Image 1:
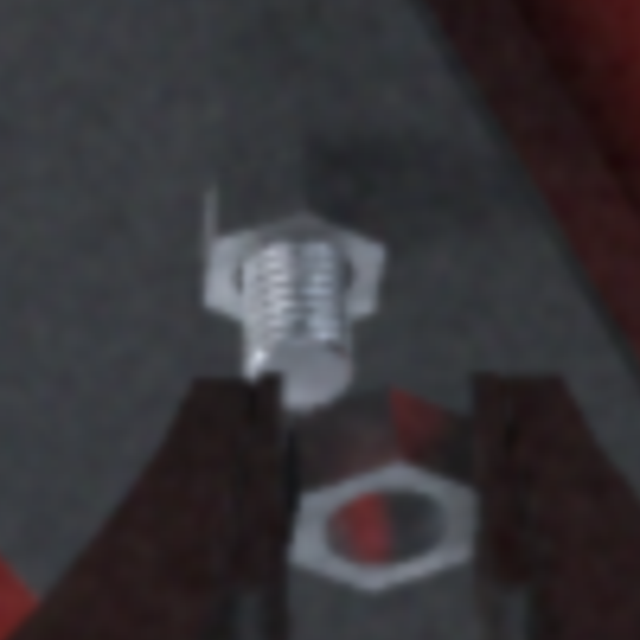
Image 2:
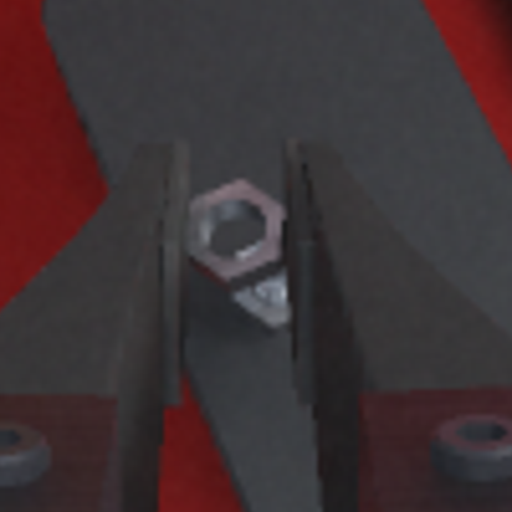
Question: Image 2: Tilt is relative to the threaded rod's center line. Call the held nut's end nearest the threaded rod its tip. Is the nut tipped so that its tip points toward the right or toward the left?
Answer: Its tip points toward the right.
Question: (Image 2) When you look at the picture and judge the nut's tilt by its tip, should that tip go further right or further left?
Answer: The tip should go further left.
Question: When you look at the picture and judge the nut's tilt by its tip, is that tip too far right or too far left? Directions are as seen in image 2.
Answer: The tip is too far right.
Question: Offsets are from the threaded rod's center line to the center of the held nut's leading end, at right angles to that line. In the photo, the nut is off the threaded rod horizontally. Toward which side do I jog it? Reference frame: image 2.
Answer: The right side
